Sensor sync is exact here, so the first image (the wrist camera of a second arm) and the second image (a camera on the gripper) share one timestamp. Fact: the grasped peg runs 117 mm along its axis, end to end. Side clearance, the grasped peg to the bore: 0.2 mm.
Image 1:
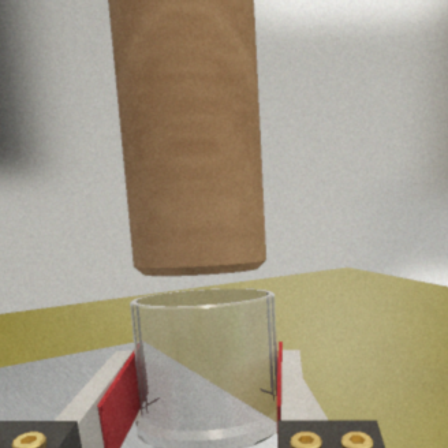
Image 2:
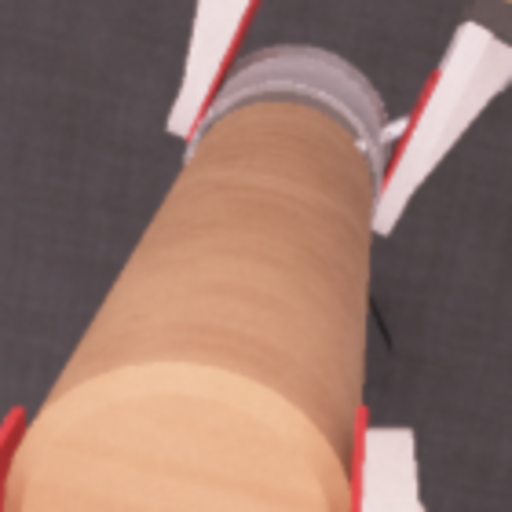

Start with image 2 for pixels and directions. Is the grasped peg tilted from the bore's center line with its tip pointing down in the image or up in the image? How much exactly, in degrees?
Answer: 0 degrees
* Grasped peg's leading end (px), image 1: (201, 271)
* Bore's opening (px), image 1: (203, 296)
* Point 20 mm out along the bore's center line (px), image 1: (197, 210)
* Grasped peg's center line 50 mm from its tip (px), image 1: (185, 41)
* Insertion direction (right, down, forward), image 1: [0.04, 0.98, 0.18]
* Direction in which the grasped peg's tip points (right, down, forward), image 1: [0.04, 0.98, 0.18]
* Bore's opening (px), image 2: (282, 182)
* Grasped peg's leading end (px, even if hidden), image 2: (280, 191)
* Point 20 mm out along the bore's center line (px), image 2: (273, 214)
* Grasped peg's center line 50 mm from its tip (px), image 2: (251, 288)
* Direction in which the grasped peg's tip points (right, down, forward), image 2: [-0.01, -0.37, 0.93]
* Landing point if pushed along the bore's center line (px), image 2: (282, 182)
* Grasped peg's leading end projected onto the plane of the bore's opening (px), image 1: (203, 296)
